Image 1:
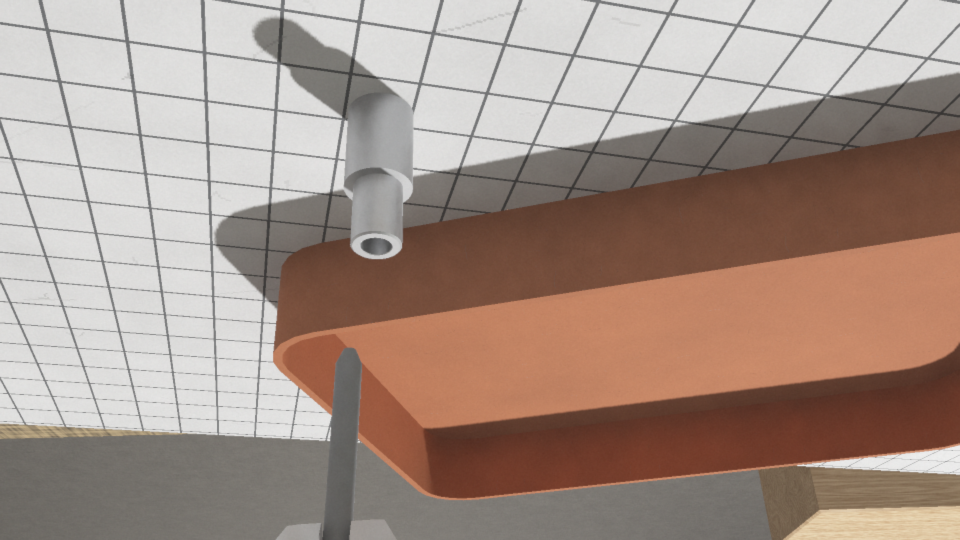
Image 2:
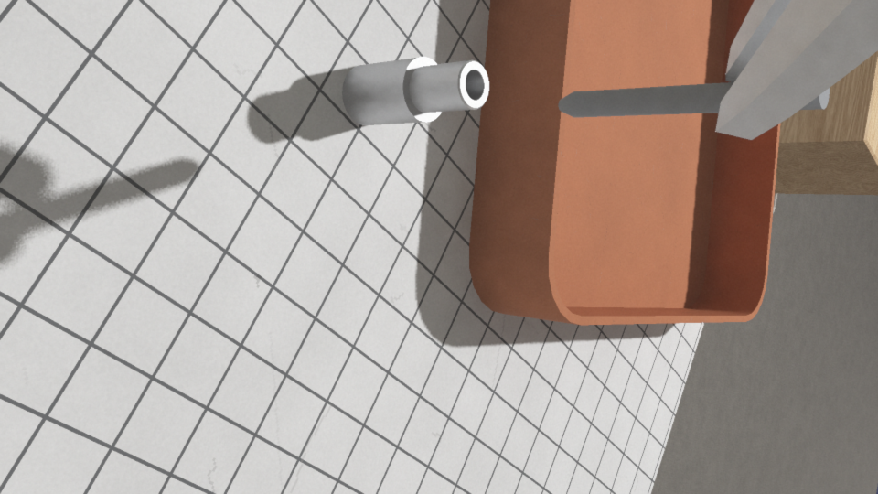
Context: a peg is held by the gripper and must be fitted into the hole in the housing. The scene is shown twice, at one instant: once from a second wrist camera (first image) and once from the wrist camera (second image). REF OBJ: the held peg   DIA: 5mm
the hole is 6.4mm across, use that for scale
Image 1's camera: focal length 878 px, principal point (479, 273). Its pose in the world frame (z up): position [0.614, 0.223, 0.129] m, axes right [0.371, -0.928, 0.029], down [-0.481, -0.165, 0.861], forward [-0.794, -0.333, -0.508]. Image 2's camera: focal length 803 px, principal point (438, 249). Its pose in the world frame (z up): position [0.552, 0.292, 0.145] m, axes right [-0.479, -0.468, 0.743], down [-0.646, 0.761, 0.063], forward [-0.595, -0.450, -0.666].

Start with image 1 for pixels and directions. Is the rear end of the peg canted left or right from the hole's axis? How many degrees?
1° left
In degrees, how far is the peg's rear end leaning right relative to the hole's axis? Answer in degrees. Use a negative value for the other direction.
-1
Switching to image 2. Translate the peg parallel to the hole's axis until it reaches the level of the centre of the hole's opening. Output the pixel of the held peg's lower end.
(477, 110)
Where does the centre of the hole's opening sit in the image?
(474, 84)
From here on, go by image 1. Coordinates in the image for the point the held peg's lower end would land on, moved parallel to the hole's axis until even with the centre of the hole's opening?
(354, 255)
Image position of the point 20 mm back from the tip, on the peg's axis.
(343, 451)
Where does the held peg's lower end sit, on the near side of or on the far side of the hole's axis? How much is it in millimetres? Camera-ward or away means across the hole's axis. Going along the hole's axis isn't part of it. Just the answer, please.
3.6 mm to the far side
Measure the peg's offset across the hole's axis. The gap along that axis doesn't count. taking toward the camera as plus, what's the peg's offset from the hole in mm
-3.6 mm
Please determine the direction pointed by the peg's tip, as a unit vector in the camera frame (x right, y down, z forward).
[-0.01, -0.87, 0.50]
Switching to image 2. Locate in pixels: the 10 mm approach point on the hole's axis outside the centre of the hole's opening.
(512, 81)
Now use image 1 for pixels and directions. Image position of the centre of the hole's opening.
(376, 246)
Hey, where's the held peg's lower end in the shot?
(349, 350)
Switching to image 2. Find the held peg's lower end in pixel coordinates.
(561, 105)
